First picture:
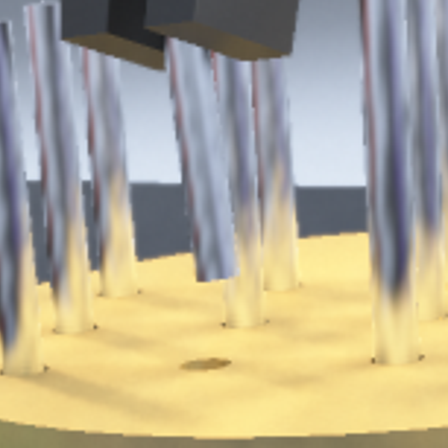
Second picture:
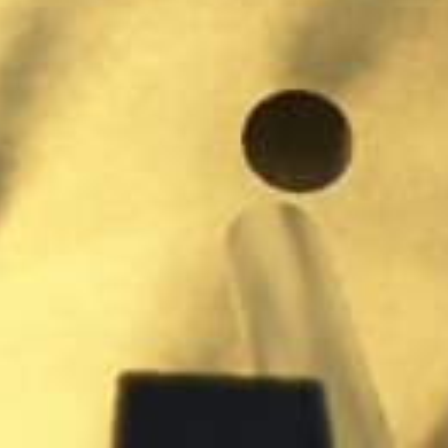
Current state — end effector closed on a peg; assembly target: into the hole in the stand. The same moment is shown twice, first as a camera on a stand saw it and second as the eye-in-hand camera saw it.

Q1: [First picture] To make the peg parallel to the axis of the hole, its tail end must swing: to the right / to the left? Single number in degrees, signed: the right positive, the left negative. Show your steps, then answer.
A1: Tip at [217, 277]
20 mm back along its center line: [197, 123]
If it were straight, that would be at [207, 122]
The difference has a component of 10.1 px to the left
At about 7.86 px/mm, that's 10.1 / 7.86 = 1.3 mm
Its tail end leans asin(1.3 / 20) = 4° that way, so its tip points to the right
=> 4
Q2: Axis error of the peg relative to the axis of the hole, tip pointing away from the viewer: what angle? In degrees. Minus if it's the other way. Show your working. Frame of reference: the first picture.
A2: If it were straight, the peg would be seen about 79° from end-on
It's seen about 82° from end-on
Its tail end leans 82 - 79 = 3° away from the viewer, so its tip points toward the viewer
=> -3
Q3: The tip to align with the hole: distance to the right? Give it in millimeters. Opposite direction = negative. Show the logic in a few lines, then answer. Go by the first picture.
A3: Tip at [217, 277], hole at [205, 364]
Gap along the axis ≈ 11.5 mm
Pushed straight in, it lands at [223, 362]
Its miss has a component of 18.9 px to the right
Scale that way ≈ 7.6 px/mm
Offset = 18.9 / 7.6 = 2.5 mm
=> -2.5
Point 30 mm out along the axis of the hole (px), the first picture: [188, 136]
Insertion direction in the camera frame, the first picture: [0.10, 0.94, 0.34]
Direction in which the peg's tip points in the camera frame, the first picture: [0.16, 0.94, 0.29]
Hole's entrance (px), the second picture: [297, 141]
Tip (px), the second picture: [274, 250]
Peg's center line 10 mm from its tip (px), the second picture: [301, 346]
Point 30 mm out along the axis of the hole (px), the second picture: [342, 419]
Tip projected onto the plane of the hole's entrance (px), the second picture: [264, 161]
